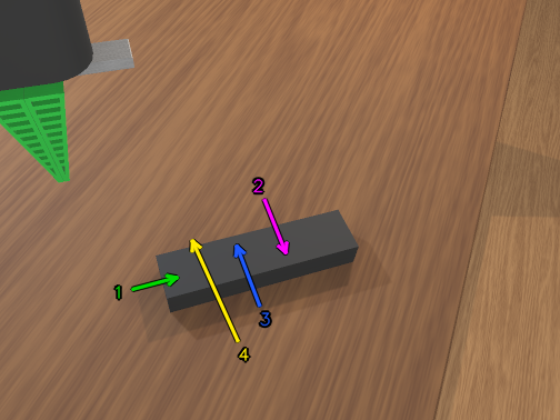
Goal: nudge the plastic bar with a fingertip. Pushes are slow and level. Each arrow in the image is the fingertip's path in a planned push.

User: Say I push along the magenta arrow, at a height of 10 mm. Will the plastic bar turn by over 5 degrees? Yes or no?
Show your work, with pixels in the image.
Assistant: The push goes from (264, 200) to (285, 252).
In the image, it goes mostly down.
The center of mass is at (258, 258).
The push's line passes right of the center of mass.
Pushing down, right of the center of mass, turns it clockwise.
Answer: Yes
